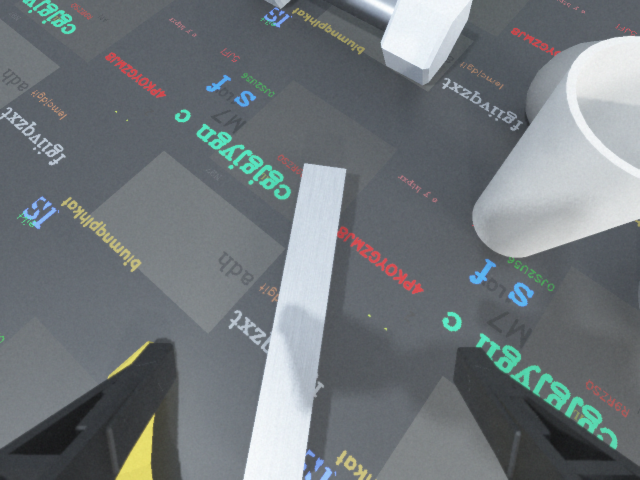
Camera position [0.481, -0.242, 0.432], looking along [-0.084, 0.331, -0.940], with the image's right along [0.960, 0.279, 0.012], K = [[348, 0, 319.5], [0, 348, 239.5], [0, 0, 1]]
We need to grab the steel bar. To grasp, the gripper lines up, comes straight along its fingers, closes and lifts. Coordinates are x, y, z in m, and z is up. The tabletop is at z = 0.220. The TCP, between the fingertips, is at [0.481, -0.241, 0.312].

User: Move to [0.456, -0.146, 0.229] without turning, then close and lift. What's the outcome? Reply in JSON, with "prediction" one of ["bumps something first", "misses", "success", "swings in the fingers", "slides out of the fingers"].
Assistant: {"prediction": "swings in the fingers"}

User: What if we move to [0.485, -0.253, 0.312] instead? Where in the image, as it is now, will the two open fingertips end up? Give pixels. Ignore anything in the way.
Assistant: [173, 404] and [463, 408]

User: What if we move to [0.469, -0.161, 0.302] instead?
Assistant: [237, 164] and [447, 168]

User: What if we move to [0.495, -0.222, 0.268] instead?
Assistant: [258, 330] and [457, 333]
